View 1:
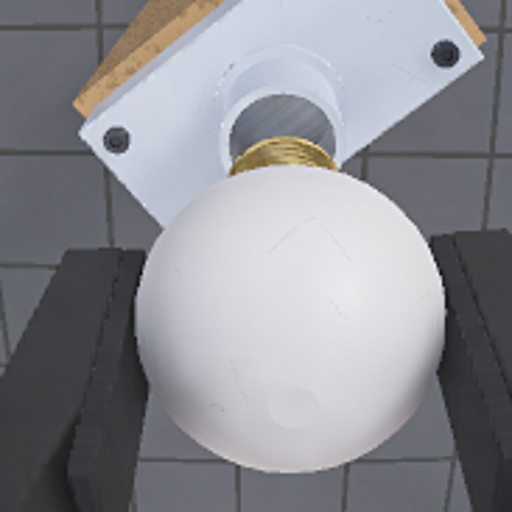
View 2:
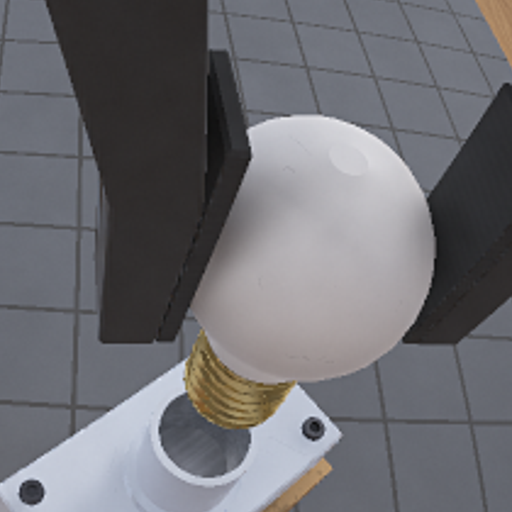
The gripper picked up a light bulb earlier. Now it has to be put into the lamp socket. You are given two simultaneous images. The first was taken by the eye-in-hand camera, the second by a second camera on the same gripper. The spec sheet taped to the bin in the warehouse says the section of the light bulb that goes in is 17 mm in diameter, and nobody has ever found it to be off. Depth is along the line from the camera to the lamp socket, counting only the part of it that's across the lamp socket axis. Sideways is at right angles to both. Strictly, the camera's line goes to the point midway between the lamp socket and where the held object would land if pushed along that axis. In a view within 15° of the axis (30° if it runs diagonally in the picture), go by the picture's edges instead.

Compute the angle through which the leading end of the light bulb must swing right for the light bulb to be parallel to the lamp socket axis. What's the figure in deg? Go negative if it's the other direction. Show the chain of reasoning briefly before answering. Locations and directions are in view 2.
Leading end at (232,384)
50 mm back along its center line: (340,177)
If it were straight, that would be at (340,177)
The difference has a component of 0.3 px left
At about 8.95 px/mm, that's 0.3 / 8.95 = 0.0 mm
Its rear end leans asin(0.0 / 50) = 0° that way
=> 0
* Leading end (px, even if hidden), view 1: (284,189)
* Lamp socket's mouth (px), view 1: (282,145)
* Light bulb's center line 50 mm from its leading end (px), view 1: (293,389)
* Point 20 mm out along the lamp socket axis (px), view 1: (284,191)
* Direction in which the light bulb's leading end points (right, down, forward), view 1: [0.01, -0.33, 0.94]
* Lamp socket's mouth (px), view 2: (205,432)
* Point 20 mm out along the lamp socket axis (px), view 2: (233,383)
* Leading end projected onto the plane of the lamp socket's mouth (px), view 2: (205,432)
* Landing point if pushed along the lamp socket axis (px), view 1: (282,144)

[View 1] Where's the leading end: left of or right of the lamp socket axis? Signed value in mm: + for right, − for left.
0.0
